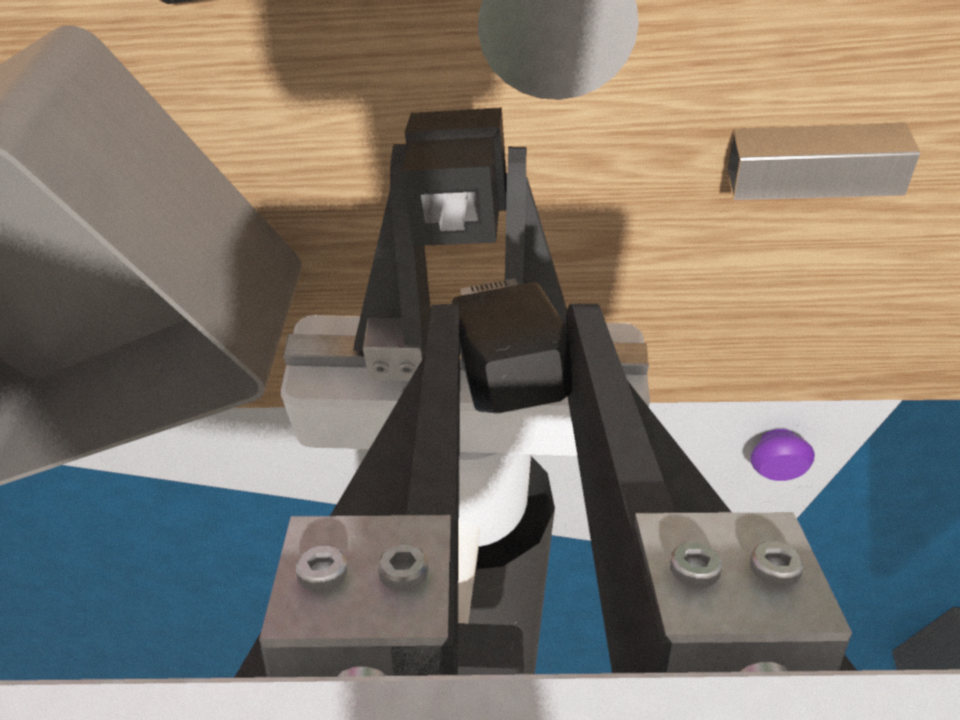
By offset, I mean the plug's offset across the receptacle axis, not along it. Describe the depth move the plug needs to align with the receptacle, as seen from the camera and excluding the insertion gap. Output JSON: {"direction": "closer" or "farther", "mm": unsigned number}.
{"direction": "closer", "mm": 8}

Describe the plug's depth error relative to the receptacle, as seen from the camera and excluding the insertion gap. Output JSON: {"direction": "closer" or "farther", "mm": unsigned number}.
{"direction": "farther", "mm": 8}

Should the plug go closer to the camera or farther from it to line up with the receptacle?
Closer

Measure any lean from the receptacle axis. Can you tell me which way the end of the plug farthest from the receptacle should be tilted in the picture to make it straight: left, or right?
Left

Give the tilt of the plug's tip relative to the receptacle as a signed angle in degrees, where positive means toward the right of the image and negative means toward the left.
-8°

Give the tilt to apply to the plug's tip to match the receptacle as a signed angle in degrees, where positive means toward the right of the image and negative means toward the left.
+8°

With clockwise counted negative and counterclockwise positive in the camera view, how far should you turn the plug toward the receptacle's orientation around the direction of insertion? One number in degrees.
-4°

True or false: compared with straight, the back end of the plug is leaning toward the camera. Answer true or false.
true

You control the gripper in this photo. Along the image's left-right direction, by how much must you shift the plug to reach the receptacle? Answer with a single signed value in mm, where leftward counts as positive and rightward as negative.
+11 mm

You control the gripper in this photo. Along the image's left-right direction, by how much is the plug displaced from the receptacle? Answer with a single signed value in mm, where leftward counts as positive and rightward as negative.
-11 mm
